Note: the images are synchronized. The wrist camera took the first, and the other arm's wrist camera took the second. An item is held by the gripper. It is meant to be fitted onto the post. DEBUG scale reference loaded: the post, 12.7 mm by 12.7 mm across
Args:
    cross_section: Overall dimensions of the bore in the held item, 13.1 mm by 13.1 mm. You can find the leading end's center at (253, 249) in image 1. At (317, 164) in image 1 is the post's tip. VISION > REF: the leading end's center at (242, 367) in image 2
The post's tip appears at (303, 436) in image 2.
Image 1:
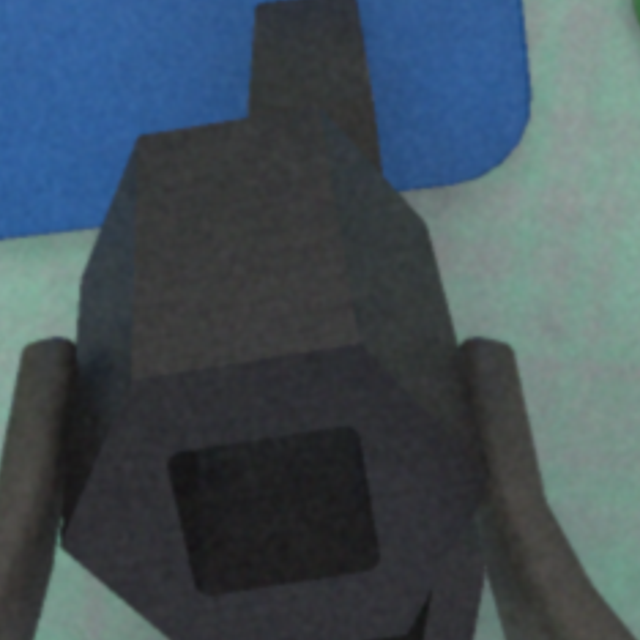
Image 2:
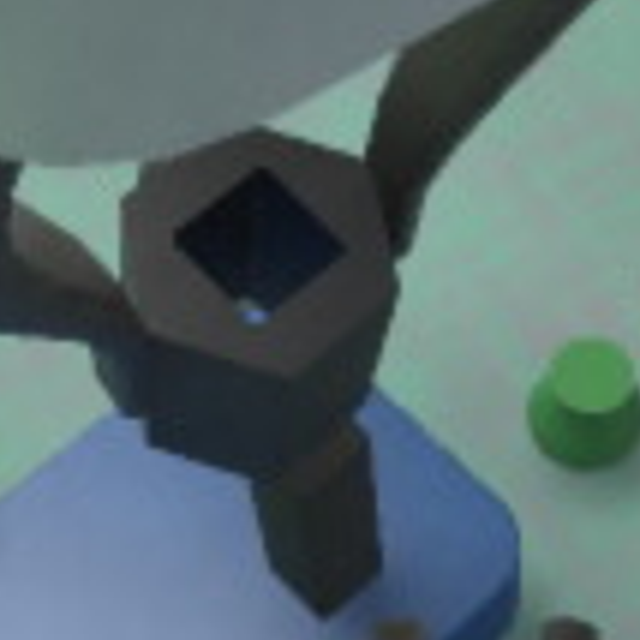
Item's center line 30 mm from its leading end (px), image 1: (273, 488)
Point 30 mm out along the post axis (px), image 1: (323, 290)
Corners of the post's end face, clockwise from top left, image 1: (245, 112), (373, 96), (388, 216), (262, 231)
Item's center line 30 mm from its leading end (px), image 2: (257, 253)
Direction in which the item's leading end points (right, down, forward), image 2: [-0.16, 0.42, 0.89]
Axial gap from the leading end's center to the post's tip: 23.3 mm
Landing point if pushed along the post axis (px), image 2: (261, 456)
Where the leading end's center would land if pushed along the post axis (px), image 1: (257, 157)
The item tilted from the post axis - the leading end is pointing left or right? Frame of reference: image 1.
Left
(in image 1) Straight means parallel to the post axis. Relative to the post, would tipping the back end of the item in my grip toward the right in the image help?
No
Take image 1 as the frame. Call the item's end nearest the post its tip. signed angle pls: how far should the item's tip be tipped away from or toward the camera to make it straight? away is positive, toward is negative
+10°
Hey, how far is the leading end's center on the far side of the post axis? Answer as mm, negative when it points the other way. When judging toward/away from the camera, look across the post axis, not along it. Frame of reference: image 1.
-0.8
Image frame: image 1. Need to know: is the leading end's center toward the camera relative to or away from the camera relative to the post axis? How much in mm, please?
Toward, 0.8 mm
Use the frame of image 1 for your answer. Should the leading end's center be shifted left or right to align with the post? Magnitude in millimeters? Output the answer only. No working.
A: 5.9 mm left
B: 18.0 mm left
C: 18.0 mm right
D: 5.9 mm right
D
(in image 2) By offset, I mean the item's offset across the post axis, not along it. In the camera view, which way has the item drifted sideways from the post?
To the left
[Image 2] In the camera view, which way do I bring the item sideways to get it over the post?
To the right
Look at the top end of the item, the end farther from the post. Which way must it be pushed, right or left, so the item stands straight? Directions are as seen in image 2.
Left
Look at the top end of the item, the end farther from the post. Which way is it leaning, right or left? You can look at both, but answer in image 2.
Right
